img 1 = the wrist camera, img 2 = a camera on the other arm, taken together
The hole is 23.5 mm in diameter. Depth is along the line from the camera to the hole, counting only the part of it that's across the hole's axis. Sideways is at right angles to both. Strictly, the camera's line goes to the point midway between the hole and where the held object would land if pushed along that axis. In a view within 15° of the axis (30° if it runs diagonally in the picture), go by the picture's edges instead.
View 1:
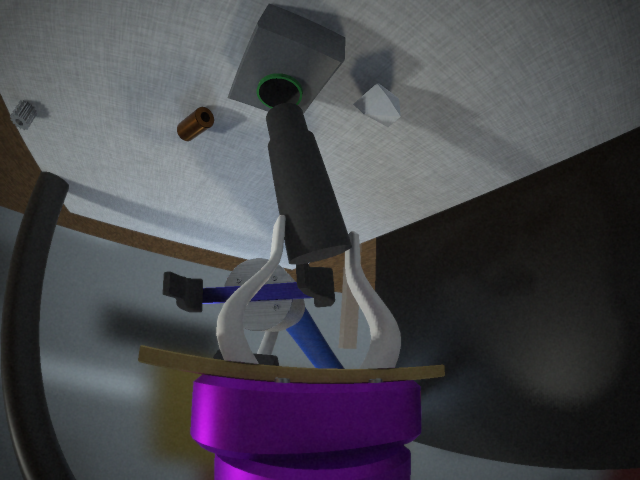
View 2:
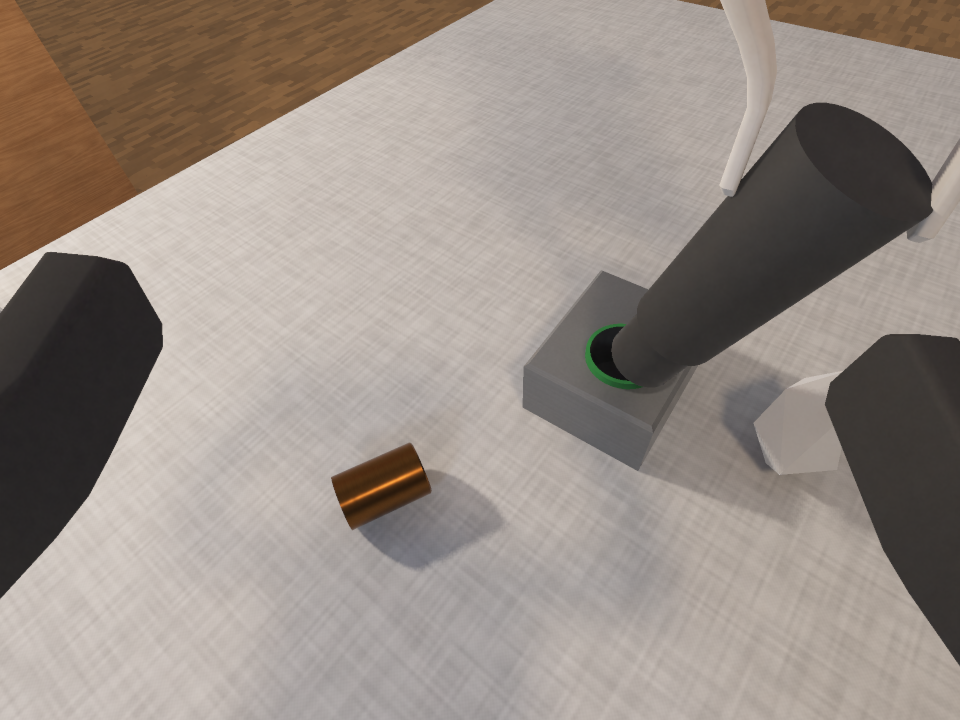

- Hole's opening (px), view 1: (279,94)
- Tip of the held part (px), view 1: (283,114)
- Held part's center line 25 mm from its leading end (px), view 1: (293,150)
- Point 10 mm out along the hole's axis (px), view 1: (276,105)
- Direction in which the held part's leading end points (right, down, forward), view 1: [-0.25, -0.94, 0.21]
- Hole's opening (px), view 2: (625,352)
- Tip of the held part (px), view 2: (640,358)
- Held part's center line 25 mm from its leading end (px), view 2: (687,317)
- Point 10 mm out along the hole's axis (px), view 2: (630,333)
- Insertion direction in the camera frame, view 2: [0.05, 0.62, 0.78]
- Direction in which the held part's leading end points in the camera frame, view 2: [-0.26, 0.46, 0.84]
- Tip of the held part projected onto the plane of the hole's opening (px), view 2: (636,373)
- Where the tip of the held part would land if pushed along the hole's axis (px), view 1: (286,105)

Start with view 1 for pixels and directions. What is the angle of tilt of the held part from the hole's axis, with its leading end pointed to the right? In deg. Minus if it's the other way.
-20.3

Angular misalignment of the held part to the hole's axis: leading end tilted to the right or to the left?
Left

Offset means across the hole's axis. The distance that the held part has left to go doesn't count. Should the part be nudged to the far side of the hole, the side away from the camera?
No

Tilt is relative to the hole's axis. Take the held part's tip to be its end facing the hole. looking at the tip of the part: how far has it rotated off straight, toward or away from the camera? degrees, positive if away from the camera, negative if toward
-1.9°

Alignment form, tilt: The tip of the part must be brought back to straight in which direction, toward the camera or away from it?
The tip must be brought back 1.9° away from the camera.

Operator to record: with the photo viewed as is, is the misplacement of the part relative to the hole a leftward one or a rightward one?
Rightward

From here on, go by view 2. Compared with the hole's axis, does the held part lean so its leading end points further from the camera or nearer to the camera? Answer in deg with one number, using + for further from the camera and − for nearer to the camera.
2.3
